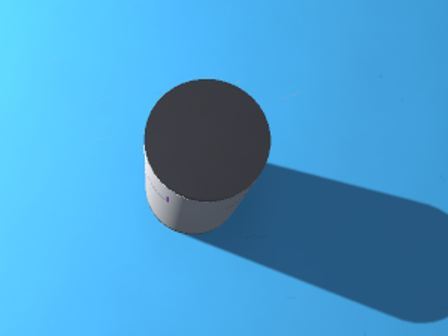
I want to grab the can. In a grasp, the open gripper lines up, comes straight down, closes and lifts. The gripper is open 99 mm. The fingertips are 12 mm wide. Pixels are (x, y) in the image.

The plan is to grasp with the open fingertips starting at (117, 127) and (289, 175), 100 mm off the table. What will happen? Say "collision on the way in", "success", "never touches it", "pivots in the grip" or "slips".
success
